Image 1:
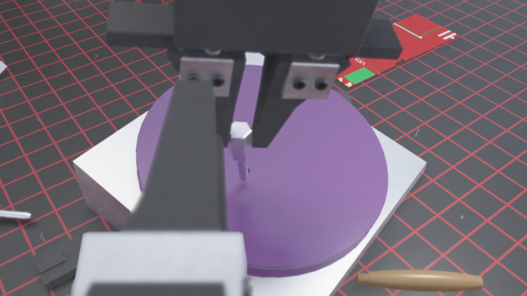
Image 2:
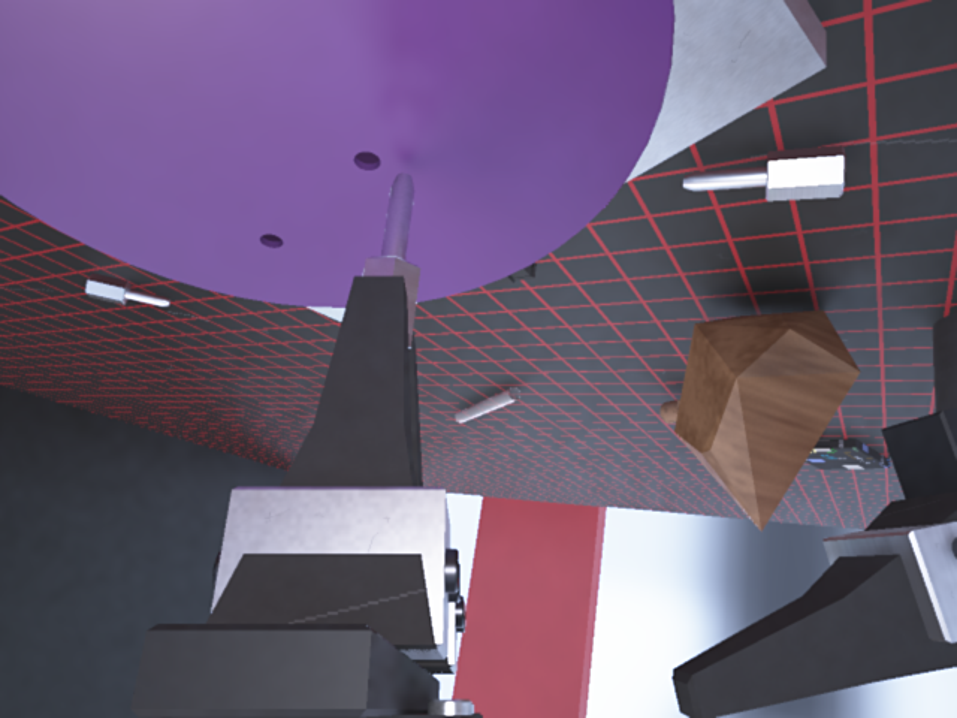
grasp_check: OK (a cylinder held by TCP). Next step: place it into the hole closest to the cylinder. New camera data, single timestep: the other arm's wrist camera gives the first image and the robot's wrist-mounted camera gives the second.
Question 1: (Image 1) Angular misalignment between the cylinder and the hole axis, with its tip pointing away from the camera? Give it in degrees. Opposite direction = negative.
-2

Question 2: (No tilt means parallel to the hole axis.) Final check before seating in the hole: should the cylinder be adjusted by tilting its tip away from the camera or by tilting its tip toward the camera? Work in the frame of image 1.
It should be adjusted by tilting its tip 2° away from the camera.

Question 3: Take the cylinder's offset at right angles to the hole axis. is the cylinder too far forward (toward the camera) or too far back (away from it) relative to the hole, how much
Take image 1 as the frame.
too far forward, 7.0 mm

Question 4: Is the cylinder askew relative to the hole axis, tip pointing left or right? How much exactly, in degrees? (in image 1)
Right, 12°

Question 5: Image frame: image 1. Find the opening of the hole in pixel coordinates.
(244, 170)

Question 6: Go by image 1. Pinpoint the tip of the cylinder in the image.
(243, 179)

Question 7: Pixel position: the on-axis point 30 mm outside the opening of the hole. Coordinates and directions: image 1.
(253, 130)

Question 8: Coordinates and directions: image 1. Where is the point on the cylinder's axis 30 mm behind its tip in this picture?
(239, 135)

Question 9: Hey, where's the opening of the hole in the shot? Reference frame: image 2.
(367, 161)

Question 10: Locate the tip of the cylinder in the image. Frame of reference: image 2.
(404, 177)

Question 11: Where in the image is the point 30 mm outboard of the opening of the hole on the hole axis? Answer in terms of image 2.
(353, 299)

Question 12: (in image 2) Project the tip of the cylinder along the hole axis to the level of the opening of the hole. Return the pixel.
(405, 166)

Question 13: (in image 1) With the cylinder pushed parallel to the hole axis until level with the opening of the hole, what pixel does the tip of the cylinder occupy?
(243, 182)
